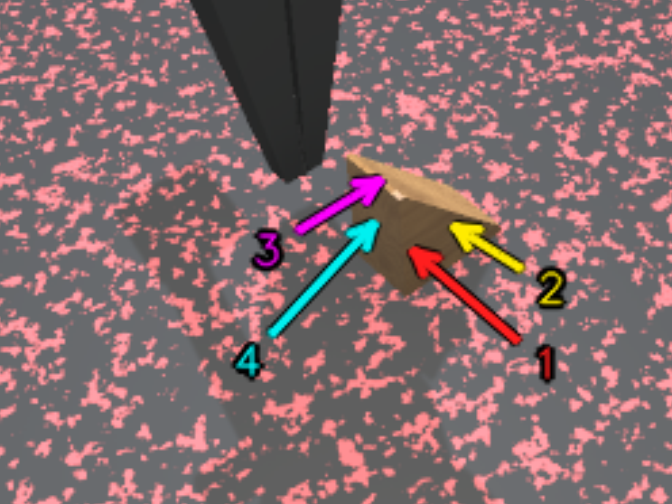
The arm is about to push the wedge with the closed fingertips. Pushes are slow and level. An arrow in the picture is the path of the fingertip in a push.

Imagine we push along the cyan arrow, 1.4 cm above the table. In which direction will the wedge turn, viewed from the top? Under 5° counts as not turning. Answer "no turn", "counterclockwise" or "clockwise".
clockwise
